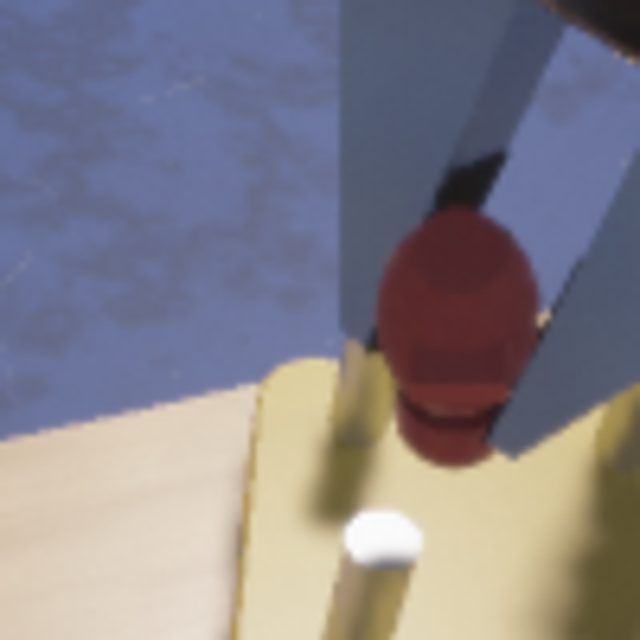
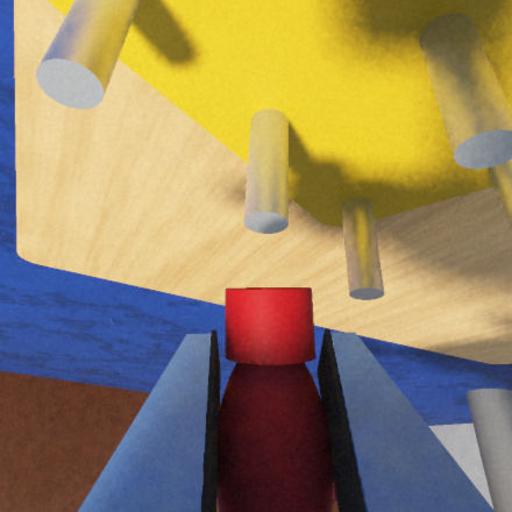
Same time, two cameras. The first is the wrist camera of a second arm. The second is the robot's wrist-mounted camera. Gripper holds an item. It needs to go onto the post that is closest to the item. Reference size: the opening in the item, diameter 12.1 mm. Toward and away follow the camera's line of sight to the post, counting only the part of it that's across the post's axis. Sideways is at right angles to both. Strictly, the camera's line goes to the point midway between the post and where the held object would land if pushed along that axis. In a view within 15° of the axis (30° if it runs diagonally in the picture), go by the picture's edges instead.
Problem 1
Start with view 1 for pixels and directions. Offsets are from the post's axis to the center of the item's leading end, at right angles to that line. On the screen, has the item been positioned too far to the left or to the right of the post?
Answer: It has been positioned too far to the right.
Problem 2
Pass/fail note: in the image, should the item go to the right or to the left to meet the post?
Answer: To the left
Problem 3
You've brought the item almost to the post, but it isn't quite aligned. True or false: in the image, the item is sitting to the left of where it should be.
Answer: False
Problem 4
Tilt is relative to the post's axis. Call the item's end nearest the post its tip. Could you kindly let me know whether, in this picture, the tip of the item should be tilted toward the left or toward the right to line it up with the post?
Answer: The tip should be tilted toward the left.
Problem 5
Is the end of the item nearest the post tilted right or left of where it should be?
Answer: right
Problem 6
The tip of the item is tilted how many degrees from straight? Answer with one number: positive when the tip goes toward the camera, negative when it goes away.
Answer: -20°
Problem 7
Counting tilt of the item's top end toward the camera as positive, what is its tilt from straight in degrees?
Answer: 20°
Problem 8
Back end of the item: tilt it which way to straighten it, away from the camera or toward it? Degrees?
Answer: Away from the camera, 20°
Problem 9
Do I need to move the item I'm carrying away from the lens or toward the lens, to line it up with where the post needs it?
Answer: I need to move it toward the lens.
